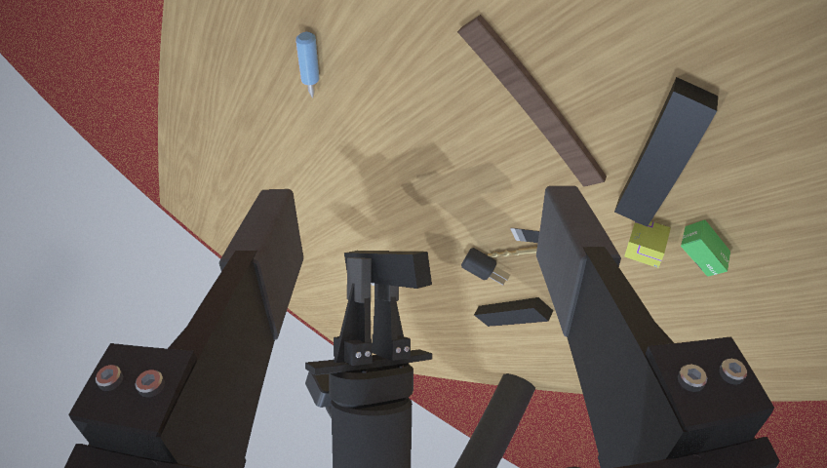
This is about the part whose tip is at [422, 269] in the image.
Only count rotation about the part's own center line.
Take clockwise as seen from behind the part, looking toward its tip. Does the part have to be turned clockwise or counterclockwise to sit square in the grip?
Counterclockwise

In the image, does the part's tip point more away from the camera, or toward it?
Toward
